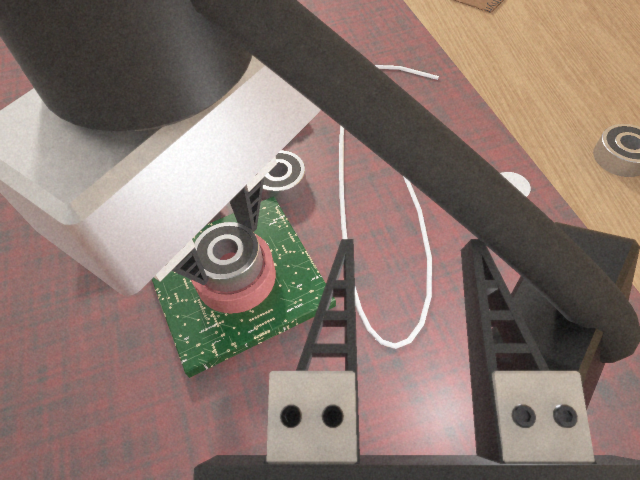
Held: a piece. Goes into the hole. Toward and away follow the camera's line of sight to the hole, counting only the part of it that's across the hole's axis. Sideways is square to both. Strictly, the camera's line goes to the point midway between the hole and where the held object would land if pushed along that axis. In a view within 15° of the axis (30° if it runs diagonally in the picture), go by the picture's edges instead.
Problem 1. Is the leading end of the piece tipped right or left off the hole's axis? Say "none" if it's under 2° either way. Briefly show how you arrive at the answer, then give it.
Leading end at (230, 263)
10 mm back along its center line: (225, 250)
If it were straight, that would be at (225, 250)
The difference has a component of 0.0 px left
At about 2.45 px/mm, that's 0.0 / 2.45 = 0.0 mm
Its back end leans asin(0.0 / 10) = 0° that way
Final answer: none
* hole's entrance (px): (230, 263)
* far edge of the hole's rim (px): (220, 238)
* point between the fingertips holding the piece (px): (224, 251)
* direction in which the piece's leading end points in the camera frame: [0.05, 0.56, 0.83]
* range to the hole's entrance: 21.2 cm
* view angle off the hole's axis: 34°
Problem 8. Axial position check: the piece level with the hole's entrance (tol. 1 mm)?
yes
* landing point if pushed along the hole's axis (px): (230, 263)
